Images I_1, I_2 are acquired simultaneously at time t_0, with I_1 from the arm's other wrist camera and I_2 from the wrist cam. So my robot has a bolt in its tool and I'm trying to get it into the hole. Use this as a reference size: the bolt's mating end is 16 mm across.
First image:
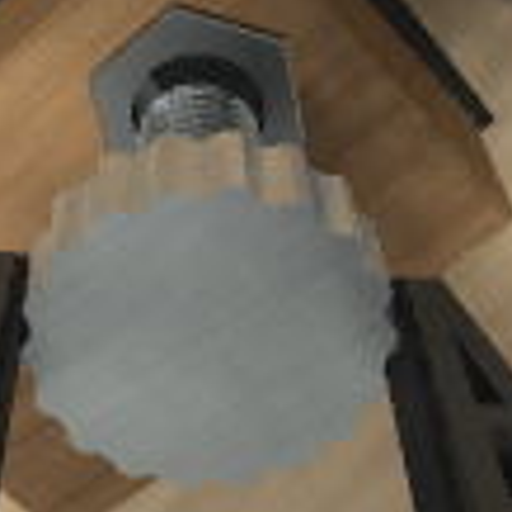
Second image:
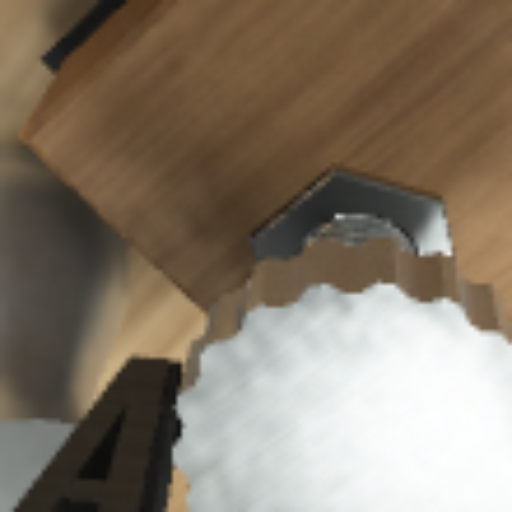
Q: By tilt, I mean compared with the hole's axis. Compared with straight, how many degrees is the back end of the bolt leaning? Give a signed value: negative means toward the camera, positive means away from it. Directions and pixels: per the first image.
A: +3°

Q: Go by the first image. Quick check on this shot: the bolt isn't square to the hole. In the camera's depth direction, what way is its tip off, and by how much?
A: Toward the camera, 3°

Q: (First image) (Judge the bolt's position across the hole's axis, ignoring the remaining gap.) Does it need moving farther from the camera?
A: No.

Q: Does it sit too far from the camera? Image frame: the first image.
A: Yes.

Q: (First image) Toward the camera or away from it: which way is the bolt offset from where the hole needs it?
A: Away
